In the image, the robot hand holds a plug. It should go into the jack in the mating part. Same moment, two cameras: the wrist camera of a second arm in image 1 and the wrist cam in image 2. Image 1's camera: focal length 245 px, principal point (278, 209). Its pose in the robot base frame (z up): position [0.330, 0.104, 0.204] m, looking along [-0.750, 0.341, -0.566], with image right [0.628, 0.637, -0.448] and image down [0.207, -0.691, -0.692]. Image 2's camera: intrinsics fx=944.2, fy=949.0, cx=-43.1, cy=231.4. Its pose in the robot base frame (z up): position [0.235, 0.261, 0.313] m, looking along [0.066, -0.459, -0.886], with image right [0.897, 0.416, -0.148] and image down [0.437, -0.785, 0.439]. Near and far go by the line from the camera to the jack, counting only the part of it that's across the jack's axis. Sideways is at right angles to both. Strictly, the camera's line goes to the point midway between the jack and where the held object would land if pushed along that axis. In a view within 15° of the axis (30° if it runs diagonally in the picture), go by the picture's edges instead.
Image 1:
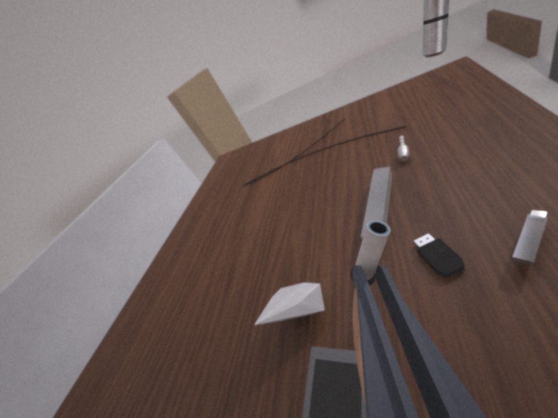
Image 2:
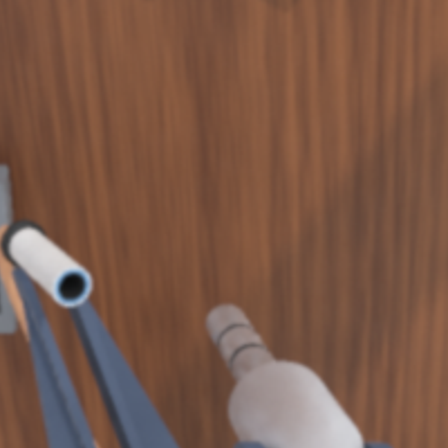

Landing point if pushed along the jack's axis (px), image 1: (384, 206)
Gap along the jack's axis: 61.6 mm
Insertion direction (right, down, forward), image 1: [0.01, 0.77, 0.63]

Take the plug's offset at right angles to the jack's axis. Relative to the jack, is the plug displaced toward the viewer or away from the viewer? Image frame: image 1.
Away from the viewer

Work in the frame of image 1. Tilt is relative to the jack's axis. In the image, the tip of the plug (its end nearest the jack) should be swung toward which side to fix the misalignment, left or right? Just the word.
left

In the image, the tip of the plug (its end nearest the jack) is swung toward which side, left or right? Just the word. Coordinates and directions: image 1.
right
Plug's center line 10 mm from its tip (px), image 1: (435, 16)
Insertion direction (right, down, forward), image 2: [-0.27, -0.29, 0.92]
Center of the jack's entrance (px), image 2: (72, 286)
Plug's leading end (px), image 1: (434, 55)
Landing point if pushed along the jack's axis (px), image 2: (80, 219)
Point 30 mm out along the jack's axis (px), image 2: (128, 337)
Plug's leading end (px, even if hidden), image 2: (224, 320)
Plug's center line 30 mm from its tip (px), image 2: (277, 405)
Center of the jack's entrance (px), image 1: (378, 227)
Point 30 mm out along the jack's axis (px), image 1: (399, 166)
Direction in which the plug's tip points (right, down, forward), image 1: [0.29, 0.80, 0.53]
